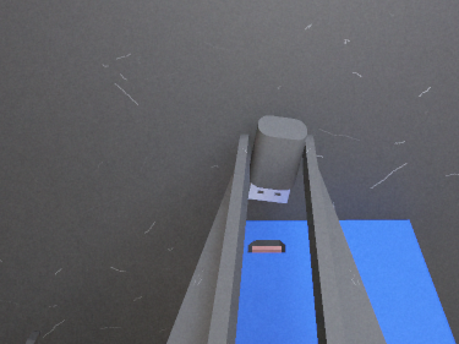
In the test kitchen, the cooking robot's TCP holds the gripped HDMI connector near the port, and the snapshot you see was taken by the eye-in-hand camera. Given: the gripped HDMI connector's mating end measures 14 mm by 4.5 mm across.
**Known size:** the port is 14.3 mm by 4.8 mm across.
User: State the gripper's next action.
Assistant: Tilt the gripped HDMI connector's rear end 10° to the left and 4° further from the camera, pivoting on its tip. Shift the gripped HDMI connector 0.1 cm to the left and 0.2 cm nearer to the camera. Then push it straight in.
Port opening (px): (266, 246)
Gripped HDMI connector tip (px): (267, 195)
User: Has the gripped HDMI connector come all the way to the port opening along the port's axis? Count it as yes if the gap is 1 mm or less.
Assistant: No
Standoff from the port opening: 2.2 cm
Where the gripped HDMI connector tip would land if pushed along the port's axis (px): (268, 240)
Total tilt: 11°
